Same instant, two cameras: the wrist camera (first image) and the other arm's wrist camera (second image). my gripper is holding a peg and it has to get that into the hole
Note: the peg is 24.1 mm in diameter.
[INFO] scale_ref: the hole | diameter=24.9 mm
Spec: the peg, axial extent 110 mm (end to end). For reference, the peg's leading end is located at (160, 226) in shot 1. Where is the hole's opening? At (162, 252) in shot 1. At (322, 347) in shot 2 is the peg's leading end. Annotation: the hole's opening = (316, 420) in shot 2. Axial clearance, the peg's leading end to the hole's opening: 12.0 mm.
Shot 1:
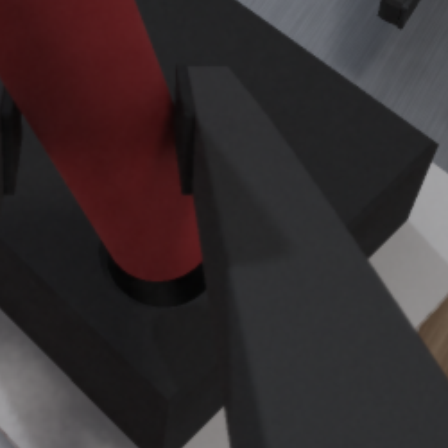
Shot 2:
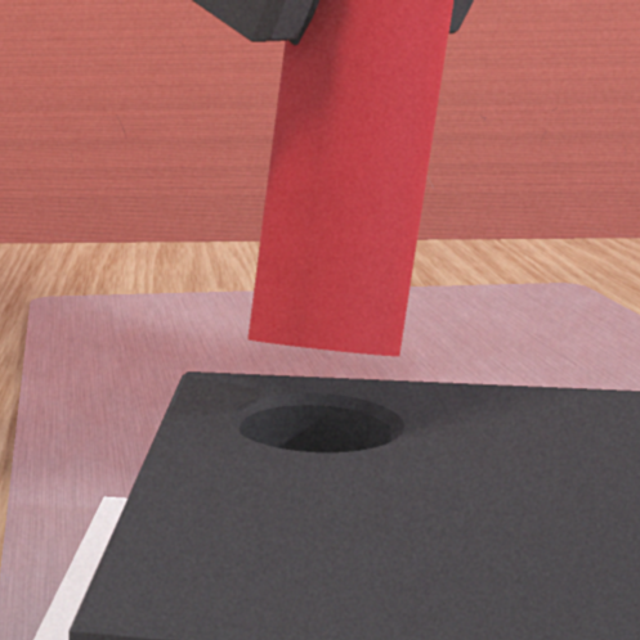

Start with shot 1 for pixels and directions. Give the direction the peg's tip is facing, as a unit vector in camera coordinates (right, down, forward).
[0.24, 0.51, 0.83]
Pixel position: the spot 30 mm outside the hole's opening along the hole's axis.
(168, 179)
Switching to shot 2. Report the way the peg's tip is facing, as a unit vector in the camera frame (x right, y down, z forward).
[-0.10, 0.98, 0.18]
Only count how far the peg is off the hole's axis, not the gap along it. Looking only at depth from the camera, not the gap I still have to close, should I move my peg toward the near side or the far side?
Toward the near side.
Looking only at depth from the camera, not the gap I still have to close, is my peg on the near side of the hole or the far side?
It's on the far side.
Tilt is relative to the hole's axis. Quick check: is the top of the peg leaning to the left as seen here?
No.
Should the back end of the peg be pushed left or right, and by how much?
Left, 4°
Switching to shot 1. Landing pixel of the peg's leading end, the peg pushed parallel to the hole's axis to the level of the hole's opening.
(157, 254)
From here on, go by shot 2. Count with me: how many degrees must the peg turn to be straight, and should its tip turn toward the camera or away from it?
15 degrees, away from the camera.
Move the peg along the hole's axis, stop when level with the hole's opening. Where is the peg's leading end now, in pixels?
(318, 418)
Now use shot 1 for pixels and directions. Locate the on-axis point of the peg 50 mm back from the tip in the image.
(106, 119)
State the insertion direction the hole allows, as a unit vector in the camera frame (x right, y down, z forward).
[0.01, 0.63, 0.78]
